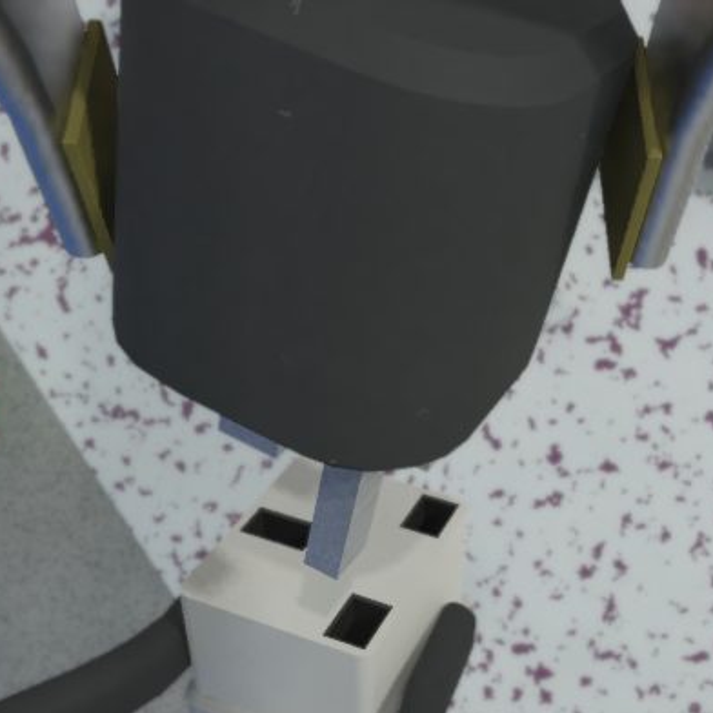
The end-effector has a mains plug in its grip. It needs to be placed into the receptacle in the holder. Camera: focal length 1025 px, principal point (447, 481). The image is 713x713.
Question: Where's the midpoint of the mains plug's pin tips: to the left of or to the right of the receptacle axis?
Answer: Left

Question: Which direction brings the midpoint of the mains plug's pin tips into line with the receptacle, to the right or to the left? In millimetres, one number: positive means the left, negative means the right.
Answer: -2.0

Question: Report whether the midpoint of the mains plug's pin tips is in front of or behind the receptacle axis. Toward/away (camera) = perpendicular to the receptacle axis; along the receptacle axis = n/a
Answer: In front

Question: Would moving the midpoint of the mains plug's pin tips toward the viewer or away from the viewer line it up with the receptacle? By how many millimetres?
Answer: Away, 6.7 mm

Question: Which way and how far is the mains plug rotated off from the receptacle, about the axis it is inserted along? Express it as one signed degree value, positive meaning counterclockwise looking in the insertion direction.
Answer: -2°

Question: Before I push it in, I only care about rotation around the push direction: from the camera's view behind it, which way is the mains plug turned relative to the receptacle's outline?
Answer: Clockwise

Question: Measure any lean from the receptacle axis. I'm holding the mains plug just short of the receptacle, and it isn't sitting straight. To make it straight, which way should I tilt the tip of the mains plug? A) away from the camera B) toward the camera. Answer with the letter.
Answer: B

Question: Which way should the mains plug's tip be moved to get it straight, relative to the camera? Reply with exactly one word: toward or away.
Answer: toward
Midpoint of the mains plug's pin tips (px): (310, 467)
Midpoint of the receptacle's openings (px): (331, 544)
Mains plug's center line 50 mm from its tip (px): (395, 27)
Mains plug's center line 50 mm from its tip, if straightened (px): (284, 4)
